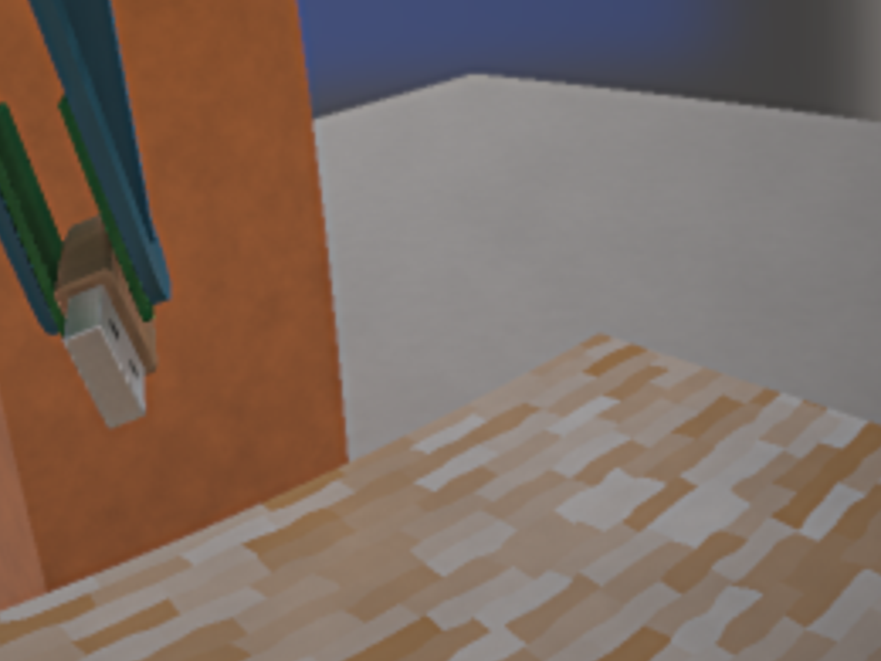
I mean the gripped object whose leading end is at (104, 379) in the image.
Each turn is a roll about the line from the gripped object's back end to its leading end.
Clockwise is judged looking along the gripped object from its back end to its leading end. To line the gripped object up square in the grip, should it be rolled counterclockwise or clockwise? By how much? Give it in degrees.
counterclockwise, 4 degrees
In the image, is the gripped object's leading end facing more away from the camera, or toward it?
toward
